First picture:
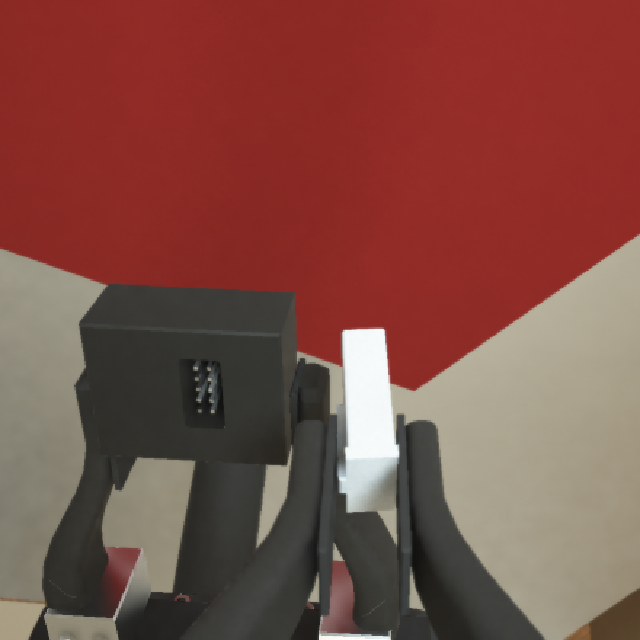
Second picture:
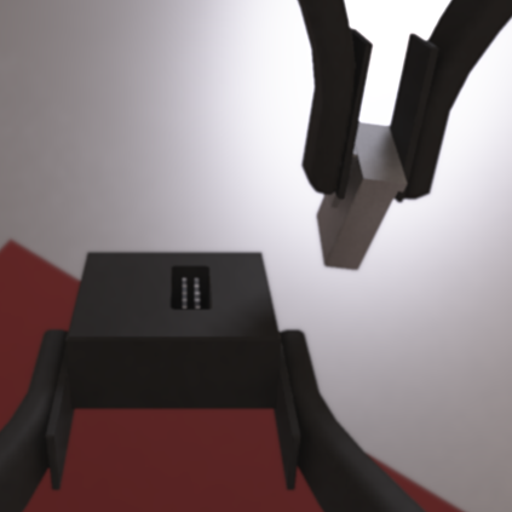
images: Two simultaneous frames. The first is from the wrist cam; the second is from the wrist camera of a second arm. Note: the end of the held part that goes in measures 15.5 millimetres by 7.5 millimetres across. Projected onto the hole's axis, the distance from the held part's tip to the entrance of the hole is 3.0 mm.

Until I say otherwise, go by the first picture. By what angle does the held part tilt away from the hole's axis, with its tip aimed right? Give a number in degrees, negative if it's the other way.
-13

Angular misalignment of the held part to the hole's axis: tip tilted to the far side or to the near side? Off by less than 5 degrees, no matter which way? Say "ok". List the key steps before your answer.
Tip at [362, 355]
20 mm back along its center line: [369, 453]
If it were straight, that would be at [351, 425]
The difference has a component of 27.1 px to the far side
At about 4.95 px/mm, that's 27.1 / 4.95 = 5.5 mm
Its back end leans asin(5.5 / 20) = 16° that way, so its tip points to the near side
Answer: near side

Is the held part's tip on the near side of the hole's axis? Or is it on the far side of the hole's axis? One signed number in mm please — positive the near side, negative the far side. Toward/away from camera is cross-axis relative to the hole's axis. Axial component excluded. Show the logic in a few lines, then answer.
The first picture: tip at [362, 355], hole at [202, 394]
The second picture: tip at [336, 242], hole at [190, 286]
Let g be the gap along the axis, d the offset away from the first picture's camera, and s the offset to the right in the first picture
s ≈ 26.3 mm
In the first picture it looks -16.8 mm out along the axis: 0.63 g + 0.77 d - 0.1 s = -16.8
In the second picture it looks 9.7 mm out along the axis: 0.84 g - 0.52 d - 0.14 s = 9.7
Solving: g = 3.0 mm, d = -20.9 mm
Answer: 20.9

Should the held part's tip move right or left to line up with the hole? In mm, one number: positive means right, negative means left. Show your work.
Tip at [362, 355], hole at [202, 394]
Gap along the axis ≈ 3.0 mm
Pushed straight in, it lands at [364, 346]
Its miss has a component of 140.5 px right
Scale that way ≈ 5.33 px/mm
Offset = 140.5 / 5.33 = 26.4 mm
Answer: -26.4
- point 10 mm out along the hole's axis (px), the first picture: [187, 427]
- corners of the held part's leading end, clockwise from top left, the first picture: [341, 329], [384, 327], [382, 379], [342, 381]
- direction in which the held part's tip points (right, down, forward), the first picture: [-0.08, -0.71, 0.70]
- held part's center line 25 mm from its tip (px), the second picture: [375, 153]
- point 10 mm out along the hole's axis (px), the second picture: [191, 242]
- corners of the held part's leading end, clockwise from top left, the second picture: [314, 214], [347, 218], [358, 272], [323, 267]
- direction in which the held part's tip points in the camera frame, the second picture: [-0.14, 0.71, 0.69]
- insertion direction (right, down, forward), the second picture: [0.00, 0.91, 0.42]
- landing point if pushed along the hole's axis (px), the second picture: [334, 254]
